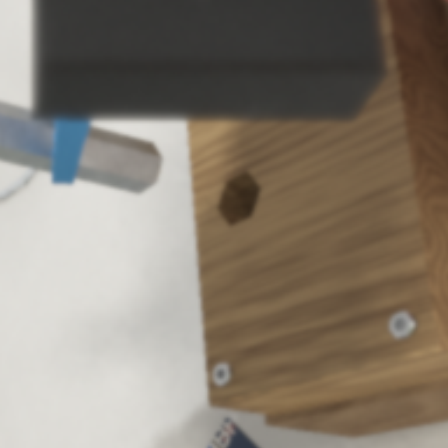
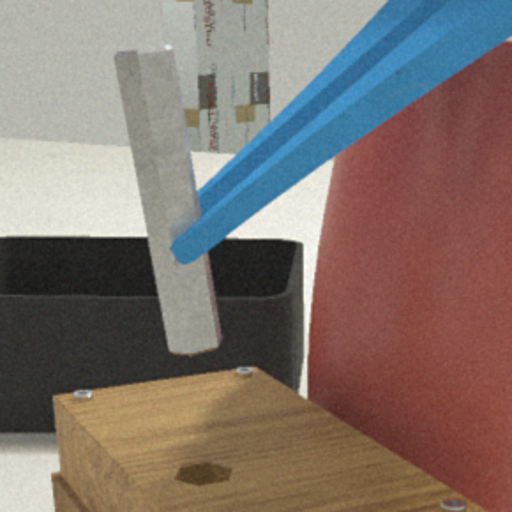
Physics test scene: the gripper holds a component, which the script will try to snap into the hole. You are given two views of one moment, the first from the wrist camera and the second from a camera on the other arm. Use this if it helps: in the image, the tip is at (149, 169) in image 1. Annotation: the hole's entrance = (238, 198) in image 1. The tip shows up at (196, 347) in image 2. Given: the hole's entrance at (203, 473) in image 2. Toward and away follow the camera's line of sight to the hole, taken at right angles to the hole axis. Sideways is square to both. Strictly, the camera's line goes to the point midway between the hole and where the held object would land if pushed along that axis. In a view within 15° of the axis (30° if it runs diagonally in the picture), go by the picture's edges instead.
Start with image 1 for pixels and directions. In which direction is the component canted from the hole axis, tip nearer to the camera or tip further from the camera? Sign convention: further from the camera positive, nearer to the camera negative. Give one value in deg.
-7
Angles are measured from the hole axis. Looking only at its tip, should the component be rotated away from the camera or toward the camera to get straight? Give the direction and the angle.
Away from the camera, 7°
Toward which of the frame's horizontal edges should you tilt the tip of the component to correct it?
Toward the bottom edge
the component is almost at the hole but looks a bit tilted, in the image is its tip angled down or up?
its tip is angled up.
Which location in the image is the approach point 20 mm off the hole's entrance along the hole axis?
(167, 175)
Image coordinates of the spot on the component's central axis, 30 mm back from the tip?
(10, 133)
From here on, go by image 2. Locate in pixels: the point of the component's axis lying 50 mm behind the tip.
(143, 52)
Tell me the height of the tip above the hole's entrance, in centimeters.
2.5 cm
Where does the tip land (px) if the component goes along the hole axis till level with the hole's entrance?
(202, 473)
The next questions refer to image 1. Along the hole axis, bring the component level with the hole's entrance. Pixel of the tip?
(237, 197)
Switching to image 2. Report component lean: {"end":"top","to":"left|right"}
{"end":"top","to":"left"}
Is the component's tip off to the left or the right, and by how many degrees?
The right, 7°
